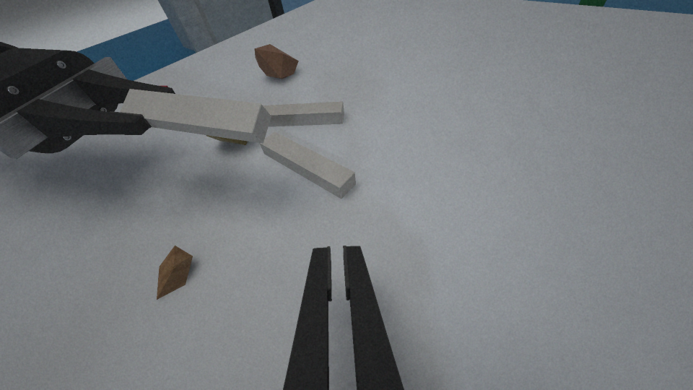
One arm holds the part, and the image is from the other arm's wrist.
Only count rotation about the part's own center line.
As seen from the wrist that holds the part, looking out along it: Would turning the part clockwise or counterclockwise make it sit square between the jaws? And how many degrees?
Counterclockwise, 25°

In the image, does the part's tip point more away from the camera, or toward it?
Toward
